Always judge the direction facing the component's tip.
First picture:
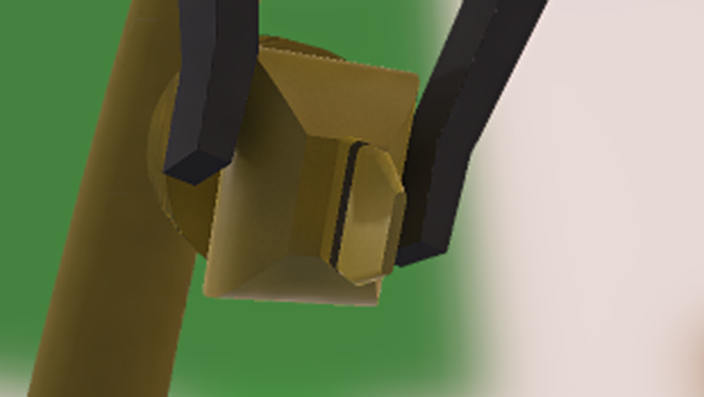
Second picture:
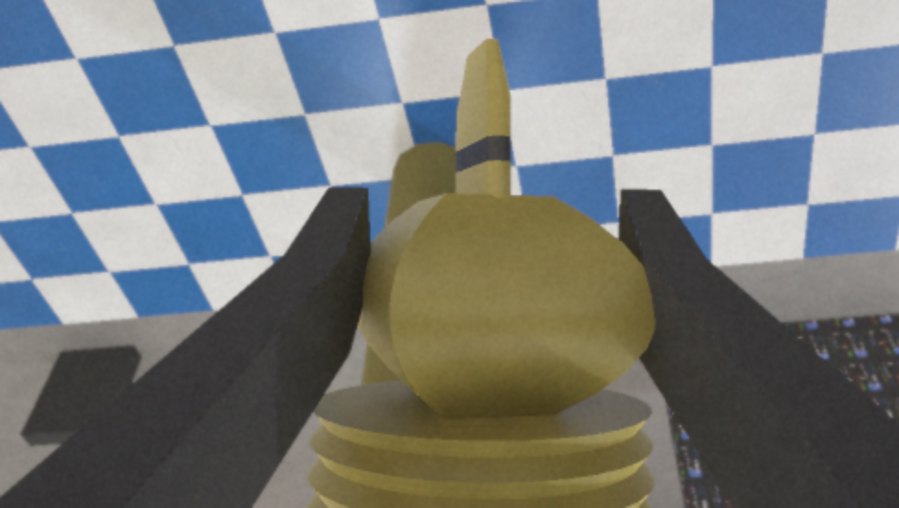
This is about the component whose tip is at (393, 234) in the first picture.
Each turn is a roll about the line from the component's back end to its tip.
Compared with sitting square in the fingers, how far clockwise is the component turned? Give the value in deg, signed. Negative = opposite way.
-15.4
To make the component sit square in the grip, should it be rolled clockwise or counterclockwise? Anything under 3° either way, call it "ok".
Clockwise
